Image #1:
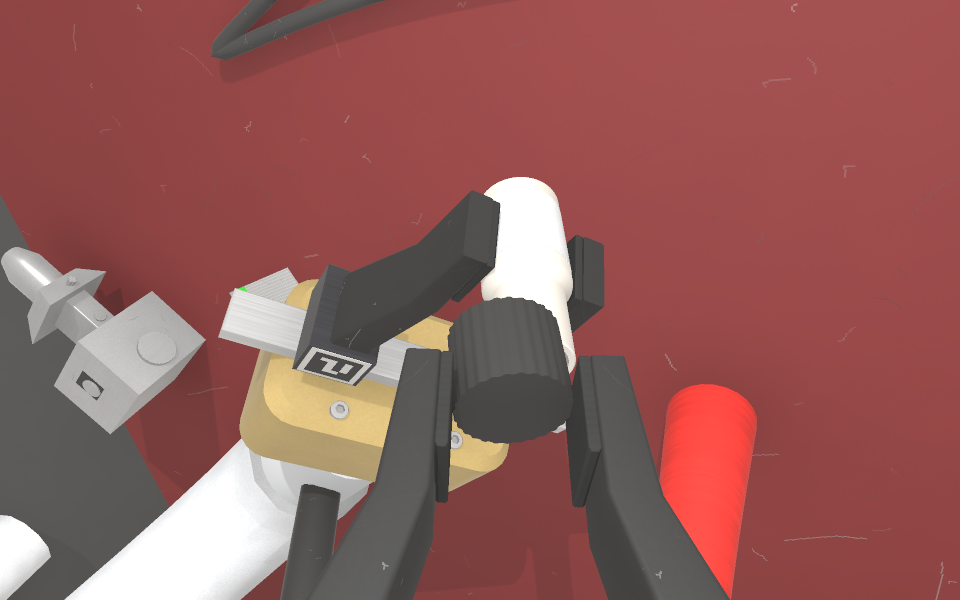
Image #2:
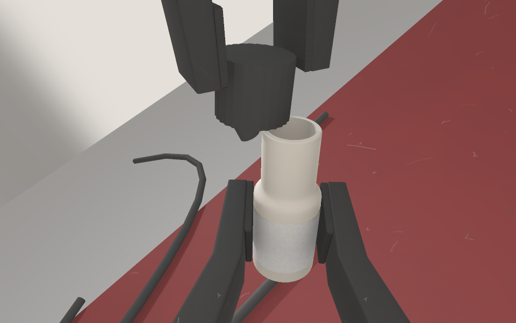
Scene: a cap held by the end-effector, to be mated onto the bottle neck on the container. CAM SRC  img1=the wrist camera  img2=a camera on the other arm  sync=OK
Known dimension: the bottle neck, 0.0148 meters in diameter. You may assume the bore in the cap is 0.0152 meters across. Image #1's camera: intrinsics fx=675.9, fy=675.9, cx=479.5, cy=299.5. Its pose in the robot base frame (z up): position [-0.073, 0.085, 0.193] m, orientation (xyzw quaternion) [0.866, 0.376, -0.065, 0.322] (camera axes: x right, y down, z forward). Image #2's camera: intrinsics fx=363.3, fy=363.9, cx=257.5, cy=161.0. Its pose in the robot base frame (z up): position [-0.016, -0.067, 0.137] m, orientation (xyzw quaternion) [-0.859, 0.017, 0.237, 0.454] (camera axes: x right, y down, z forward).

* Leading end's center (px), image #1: [503, 335]
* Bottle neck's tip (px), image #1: [535, 364]
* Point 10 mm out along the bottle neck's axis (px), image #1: [541, 409]
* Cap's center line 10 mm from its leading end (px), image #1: [510, 382]
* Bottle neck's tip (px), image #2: [292, 128]
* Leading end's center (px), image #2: [252, 114]
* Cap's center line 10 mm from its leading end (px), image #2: [254, 76]
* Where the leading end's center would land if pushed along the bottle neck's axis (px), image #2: [252, 117]
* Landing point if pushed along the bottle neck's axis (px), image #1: [503, 331]
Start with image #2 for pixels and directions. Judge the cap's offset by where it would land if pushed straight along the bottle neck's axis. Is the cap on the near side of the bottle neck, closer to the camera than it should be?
No
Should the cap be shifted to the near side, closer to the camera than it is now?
Yes
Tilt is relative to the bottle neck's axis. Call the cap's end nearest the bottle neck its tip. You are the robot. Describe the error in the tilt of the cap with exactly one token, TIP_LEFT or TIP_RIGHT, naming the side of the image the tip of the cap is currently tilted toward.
TIP_LEFT
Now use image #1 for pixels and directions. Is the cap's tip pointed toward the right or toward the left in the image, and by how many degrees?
Toward the left, 3°
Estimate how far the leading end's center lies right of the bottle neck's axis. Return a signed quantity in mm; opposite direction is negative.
-5.3
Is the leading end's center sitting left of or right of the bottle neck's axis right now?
Left
